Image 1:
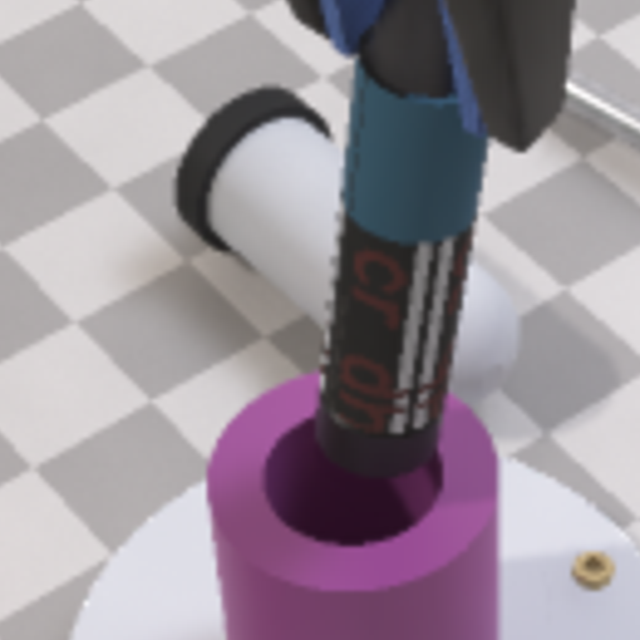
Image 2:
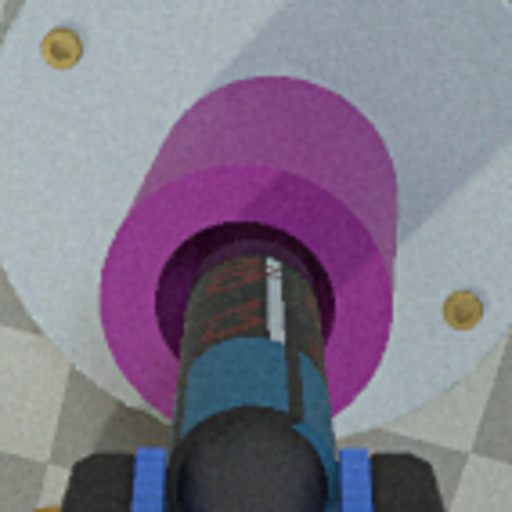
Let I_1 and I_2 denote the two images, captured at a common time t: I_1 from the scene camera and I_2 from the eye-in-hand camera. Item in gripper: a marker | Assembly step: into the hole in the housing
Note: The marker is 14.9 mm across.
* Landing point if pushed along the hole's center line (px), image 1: (378, 465)
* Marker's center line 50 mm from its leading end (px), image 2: (252, 456)
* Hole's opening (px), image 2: (244, 307)
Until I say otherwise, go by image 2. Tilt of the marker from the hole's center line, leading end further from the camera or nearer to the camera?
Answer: Further
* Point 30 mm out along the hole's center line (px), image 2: (216, 413)
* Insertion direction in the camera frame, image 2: [0.09, -0.36, 0.93]
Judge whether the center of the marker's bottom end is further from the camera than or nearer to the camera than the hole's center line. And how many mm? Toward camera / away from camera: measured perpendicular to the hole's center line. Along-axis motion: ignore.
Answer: Nearer, 3.3 mm
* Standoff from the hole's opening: 5.4 mm
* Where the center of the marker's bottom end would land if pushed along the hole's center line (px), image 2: (256, 283)
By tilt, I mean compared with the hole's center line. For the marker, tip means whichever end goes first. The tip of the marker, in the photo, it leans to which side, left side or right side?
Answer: left
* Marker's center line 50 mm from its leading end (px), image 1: (421, 112)
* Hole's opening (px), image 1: (353, 475)
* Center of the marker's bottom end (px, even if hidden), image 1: (376, 436)
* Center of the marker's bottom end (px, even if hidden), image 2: (252, 300)
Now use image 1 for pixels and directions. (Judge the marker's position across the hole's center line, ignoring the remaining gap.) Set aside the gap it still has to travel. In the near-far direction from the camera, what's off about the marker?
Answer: It's too far from the camera.
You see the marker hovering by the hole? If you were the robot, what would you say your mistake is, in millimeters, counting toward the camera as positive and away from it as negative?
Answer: -1.3 mm
